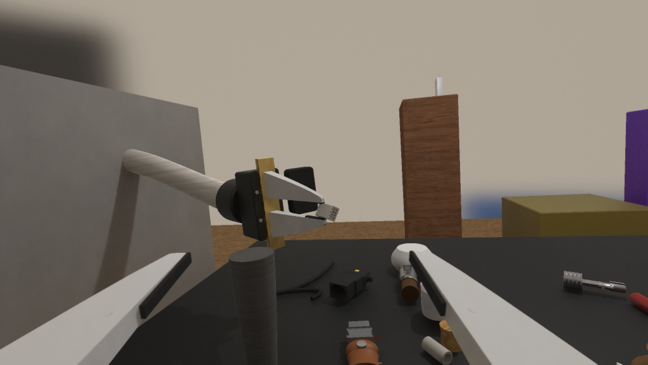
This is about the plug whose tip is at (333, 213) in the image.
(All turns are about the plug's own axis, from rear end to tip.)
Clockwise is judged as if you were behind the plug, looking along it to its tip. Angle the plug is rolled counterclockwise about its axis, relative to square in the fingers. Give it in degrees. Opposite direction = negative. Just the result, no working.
31
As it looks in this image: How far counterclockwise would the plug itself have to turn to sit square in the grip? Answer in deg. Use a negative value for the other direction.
31
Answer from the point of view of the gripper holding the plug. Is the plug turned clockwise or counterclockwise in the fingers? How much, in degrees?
31° counterclockwise
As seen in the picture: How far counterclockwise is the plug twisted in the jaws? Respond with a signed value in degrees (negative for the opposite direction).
-31
